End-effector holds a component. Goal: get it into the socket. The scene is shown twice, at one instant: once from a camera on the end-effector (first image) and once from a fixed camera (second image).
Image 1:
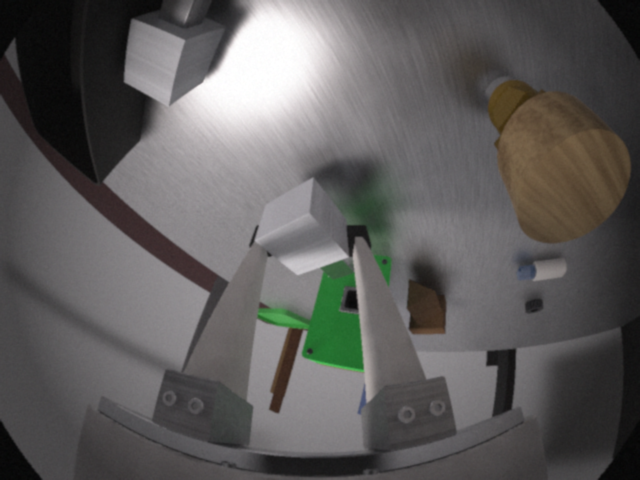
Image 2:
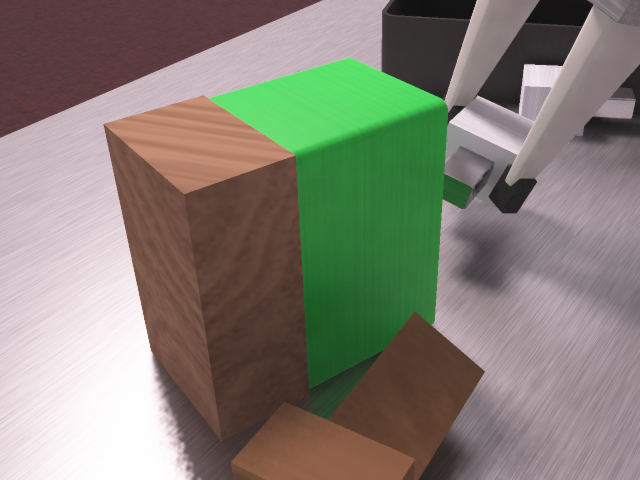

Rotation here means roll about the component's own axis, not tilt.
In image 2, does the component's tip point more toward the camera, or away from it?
toward
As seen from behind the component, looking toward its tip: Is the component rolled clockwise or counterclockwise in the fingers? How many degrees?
clockwise, 3 deg
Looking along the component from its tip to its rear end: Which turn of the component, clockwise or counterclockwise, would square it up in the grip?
clockwise
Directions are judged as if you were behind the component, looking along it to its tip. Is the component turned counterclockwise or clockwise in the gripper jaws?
clockwise
